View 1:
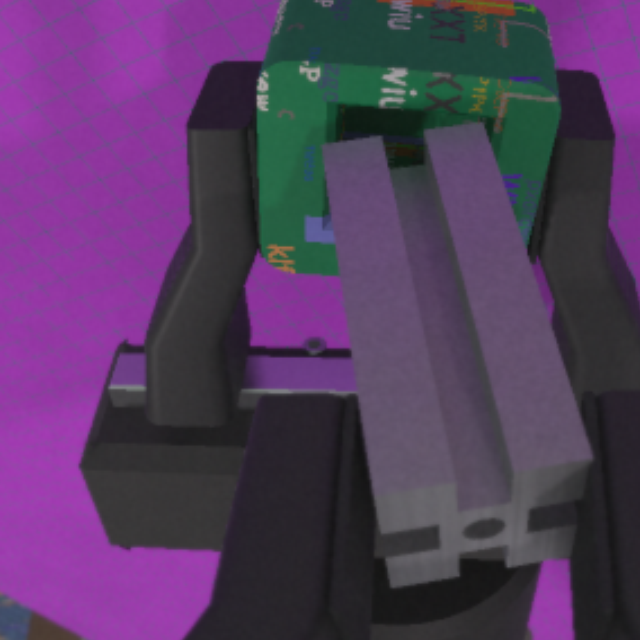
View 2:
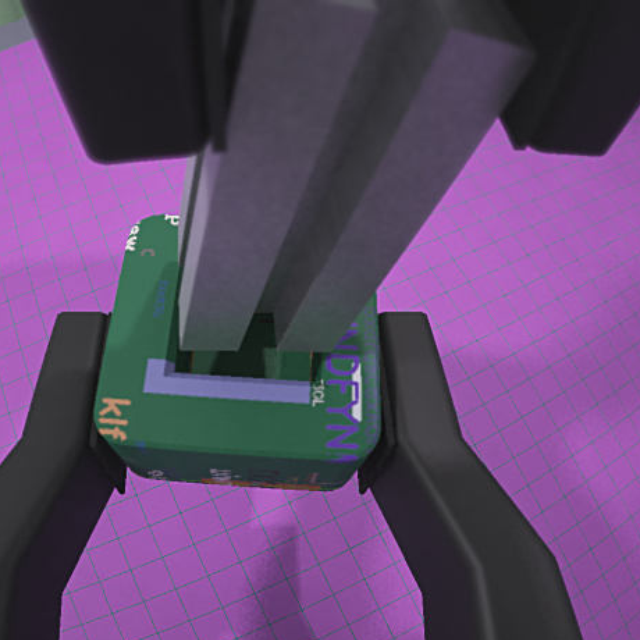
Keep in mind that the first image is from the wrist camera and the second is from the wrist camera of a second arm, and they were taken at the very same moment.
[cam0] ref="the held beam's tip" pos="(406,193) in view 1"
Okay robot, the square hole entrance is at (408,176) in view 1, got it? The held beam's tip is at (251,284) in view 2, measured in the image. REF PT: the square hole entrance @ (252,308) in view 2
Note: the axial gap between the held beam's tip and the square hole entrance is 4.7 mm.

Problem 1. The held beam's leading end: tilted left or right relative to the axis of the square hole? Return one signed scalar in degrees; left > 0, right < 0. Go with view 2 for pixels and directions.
11
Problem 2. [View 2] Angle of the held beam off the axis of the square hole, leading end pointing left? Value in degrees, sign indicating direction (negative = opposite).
11
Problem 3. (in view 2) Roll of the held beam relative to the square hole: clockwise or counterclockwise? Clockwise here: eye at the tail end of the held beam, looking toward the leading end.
counterclockwise
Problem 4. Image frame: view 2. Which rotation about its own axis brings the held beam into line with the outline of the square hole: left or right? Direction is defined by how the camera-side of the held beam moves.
left
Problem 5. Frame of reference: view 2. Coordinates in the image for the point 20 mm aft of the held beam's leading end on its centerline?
(287,189)
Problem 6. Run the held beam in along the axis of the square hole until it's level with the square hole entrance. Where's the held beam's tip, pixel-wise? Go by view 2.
(251,301)
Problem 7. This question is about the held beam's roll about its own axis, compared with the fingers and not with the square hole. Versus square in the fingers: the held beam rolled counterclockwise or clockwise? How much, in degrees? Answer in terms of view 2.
0°
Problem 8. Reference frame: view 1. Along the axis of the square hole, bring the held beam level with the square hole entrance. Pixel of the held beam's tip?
(408,169)
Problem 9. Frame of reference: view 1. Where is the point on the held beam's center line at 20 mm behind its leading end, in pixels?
(433,306)
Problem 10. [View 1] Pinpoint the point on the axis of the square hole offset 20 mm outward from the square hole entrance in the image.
(402,285)
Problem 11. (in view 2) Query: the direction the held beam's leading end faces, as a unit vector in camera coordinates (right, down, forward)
[-0.18, 0.44, 0.88]
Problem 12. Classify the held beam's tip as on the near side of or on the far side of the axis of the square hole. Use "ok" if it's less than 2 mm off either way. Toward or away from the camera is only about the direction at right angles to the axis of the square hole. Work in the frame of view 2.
ok
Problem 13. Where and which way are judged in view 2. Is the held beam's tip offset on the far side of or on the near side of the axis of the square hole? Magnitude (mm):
1.1 mm to the far side
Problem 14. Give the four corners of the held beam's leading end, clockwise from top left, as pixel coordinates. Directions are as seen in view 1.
(321,144), (482,122), (482,236), (338,258)
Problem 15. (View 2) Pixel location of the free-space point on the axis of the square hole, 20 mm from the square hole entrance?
(253,222)
